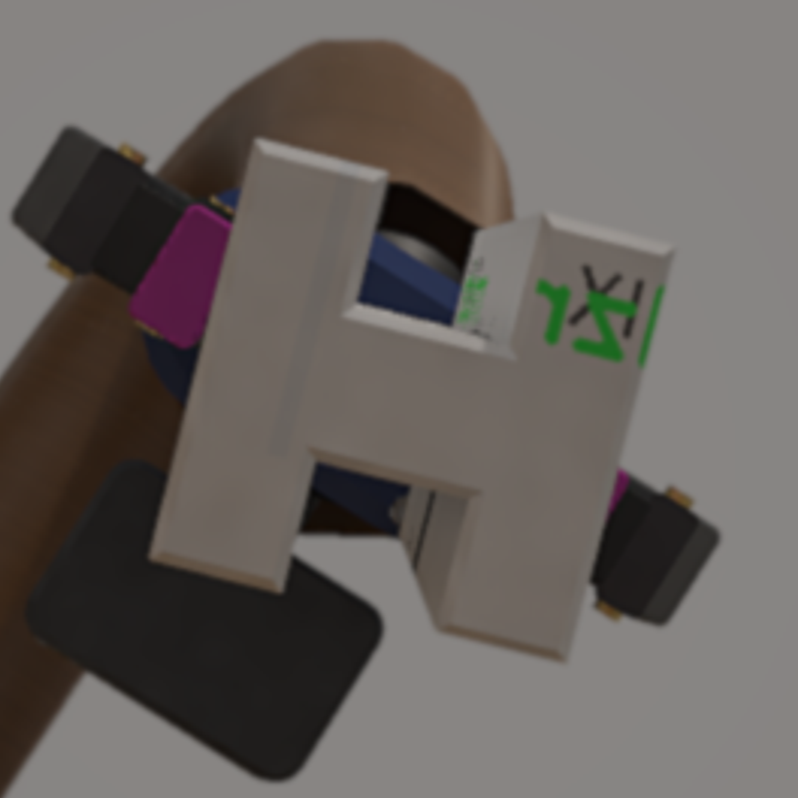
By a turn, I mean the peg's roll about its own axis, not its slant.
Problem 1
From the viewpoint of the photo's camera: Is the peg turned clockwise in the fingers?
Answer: no

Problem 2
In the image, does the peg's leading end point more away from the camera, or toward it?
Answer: toward
